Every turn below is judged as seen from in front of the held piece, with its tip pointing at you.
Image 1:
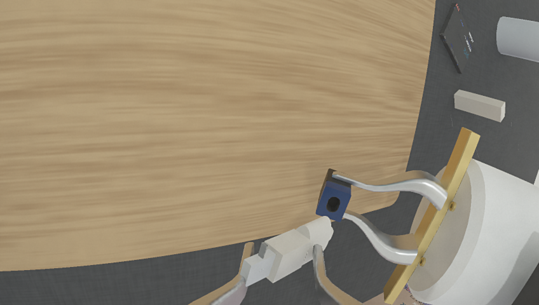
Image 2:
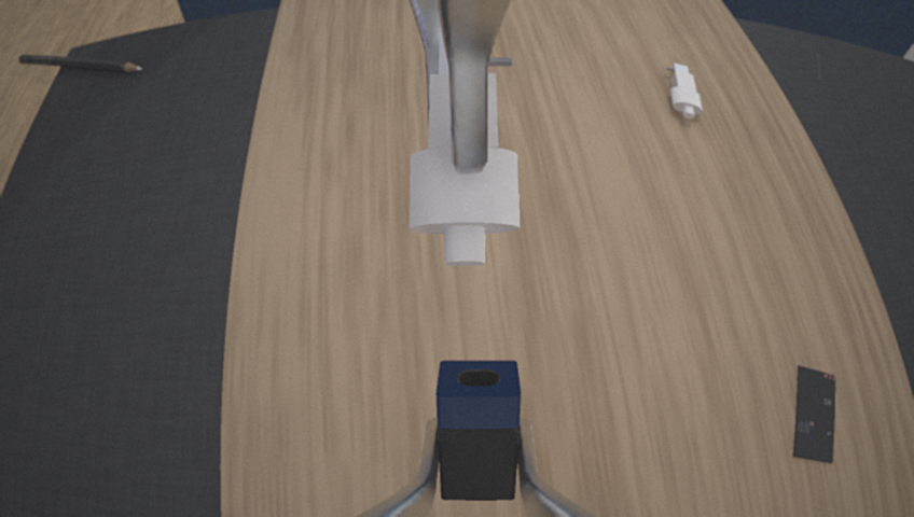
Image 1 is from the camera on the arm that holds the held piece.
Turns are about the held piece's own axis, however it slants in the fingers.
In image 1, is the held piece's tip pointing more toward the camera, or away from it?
away

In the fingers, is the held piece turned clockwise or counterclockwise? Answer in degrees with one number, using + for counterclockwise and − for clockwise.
18
